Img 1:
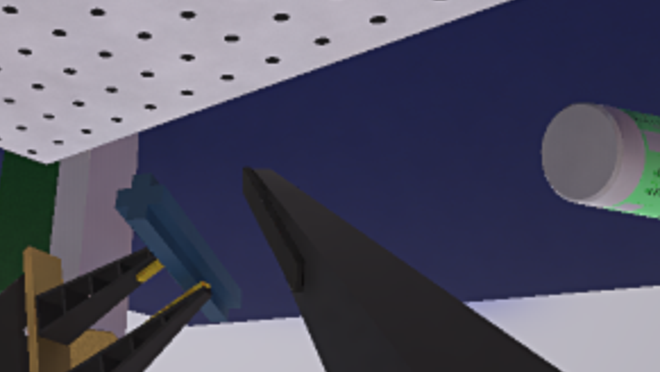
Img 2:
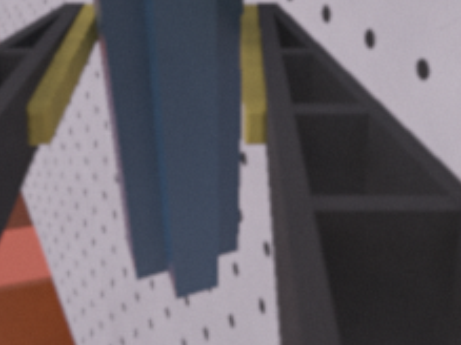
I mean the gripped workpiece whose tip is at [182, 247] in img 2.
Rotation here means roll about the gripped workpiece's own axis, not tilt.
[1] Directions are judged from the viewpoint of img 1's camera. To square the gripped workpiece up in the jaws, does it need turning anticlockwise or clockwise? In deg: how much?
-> 18° anticlockwise
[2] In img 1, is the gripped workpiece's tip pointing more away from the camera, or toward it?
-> toward
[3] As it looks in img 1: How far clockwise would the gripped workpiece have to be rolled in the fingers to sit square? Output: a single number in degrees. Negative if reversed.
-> -18
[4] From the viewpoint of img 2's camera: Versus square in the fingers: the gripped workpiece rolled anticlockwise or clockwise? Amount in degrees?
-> 18° anticlockwise
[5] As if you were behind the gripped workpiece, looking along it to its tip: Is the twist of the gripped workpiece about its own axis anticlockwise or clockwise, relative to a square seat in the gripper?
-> anticlockwise
